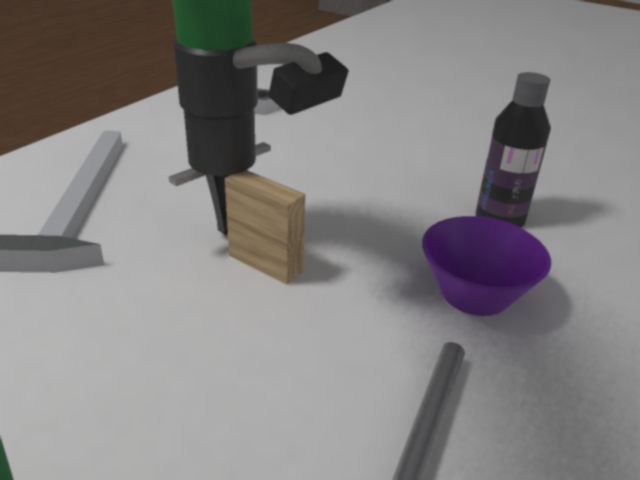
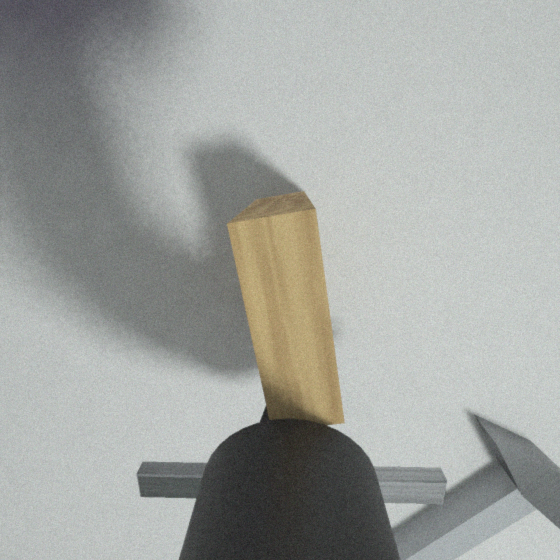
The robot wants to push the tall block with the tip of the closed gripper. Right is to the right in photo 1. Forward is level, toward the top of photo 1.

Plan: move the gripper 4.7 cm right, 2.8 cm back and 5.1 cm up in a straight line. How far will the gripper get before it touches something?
About 2.4 cm
